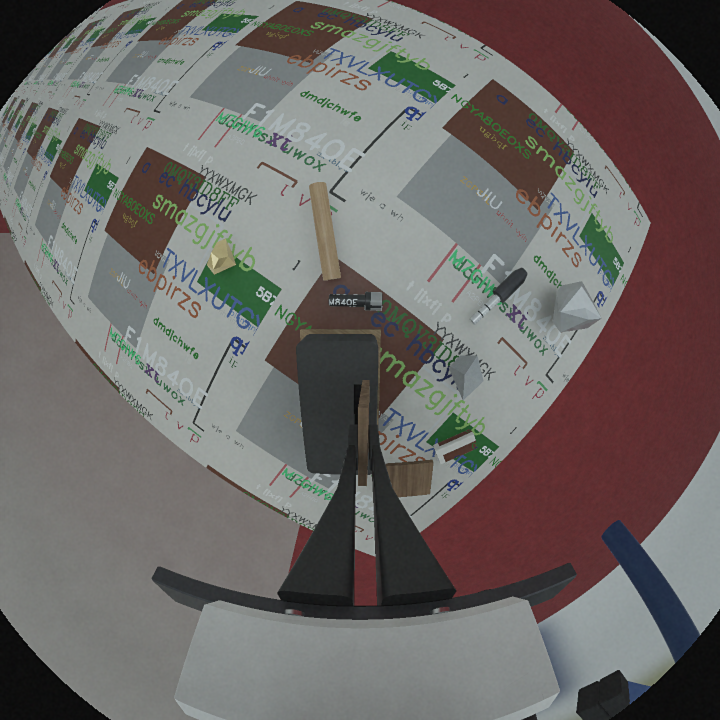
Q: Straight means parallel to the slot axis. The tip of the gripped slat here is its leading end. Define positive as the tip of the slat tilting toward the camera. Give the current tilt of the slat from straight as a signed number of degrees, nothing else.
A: -7
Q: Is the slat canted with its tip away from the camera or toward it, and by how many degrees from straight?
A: Tip away from the camera, 7°
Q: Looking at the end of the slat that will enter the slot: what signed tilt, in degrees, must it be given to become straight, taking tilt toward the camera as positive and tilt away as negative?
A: 7°
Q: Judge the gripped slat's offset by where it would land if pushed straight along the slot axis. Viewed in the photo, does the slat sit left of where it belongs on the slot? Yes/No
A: No
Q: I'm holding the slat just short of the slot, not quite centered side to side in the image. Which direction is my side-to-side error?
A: Rightward.
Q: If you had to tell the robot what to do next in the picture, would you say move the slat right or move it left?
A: I'd say move it left.
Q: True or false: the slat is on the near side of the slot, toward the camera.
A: True
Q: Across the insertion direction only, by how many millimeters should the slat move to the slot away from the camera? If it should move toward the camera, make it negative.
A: +7 mm
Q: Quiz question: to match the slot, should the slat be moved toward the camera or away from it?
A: Away from it
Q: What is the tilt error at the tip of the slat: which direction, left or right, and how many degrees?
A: Right, 2°
